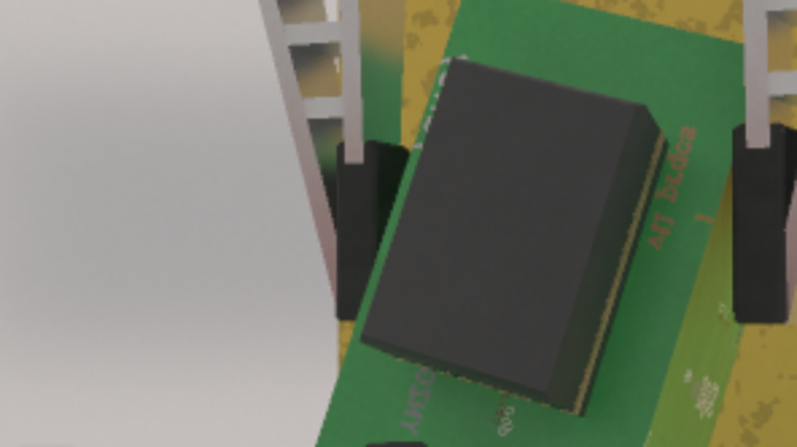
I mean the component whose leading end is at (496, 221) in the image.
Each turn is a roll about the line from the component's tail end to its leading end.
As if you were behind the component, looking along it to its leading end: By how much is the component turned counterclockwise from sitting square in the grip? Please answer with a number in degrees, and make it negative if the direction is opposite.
+15

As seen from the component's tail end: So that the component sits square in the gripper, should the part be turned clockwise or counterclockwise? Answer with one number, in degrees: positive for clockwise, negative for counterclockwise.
+15

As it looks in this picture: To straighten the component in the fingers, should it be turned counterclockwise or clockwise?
counterclockwise

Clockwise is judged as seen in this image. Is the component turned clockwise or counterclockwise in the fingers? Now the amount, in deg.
clockwise, 15 degrees

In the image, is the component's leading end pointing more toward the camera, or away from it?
toward
